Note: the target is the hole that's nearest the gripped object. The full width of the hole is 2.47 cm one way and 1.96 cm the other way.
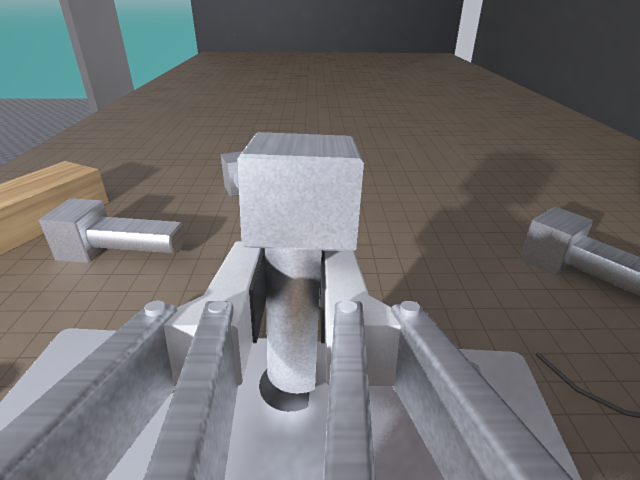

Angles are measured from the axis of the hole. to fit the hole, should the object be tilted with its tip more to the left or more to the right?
right

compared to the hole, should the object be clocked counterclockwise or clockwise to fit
clockwise

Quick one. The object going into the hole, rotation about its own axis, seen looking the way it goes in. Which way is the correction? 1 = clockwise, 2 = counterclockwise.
1

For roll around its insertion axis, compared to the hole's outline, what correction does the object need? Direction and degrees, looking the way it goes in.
Clockwise 4°

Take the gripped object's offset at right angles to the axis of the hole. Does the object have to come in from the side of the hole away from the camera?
Yes

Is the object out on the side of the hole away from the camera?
Yes

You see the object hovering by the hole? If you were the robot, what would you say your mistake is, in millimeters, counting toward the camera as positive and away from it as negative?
-3.6 mm

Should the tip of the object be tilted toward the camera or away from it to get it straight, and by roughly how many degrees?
Away from the camera, 7°

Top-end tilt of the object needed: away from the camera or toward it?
The top end needs tilting 7° toward the camera.

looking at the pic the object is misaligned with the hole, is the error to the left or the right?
to the right

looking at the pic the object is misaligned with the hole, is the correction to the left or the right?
to the left
